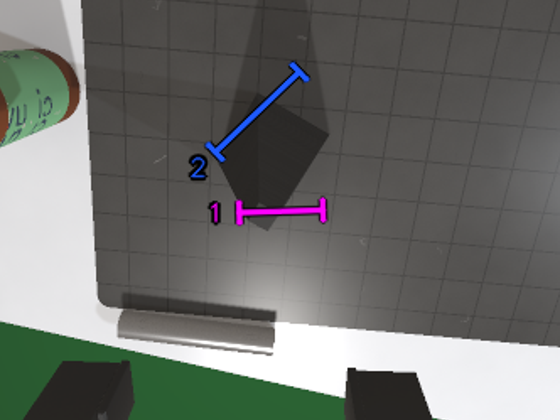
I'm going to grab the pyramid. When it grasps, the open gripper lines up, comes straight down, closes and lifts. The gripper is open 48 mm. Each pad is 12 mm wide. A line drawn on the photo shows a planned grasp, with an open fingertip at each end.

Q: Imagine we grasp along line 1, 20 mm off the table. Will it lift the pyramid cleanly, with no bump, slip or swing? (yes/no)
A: no
